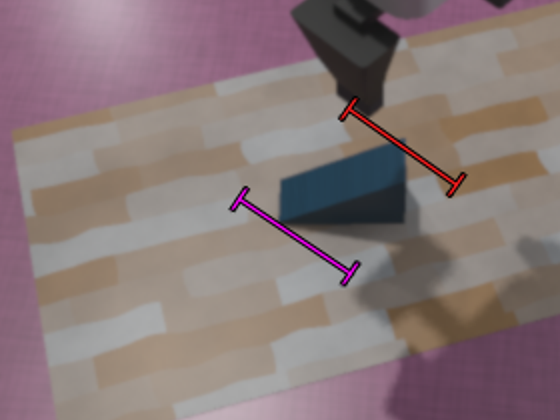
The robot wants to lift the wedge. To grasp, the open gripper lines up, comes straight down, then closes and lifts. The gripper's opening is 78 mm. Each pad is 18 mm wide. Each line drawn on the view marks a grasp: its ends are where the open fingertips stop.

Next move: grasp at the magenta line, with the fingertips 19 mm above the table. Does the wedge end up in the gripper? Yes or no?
No
